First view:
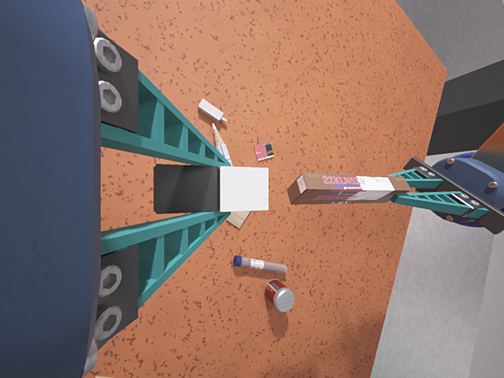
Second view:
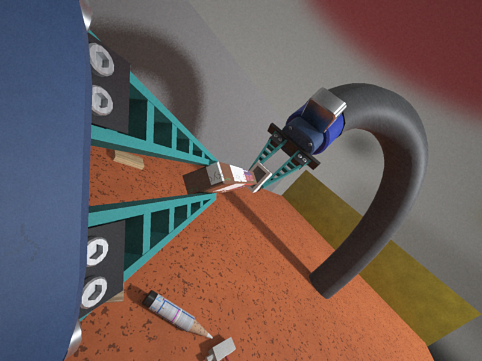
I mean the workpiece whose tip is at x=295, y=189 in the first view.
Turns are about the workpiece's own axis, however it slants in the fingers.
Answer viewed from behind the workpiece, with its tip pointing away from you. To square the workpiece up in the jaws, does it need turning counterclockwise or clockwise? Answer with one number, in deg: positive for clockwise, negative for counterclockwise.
20
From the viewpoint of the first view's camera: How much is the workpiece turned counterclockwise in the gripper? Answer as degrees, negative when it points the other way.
-20
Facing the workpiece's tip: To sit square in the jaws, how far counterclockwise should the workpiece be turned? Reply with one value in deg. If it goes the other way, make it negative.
20
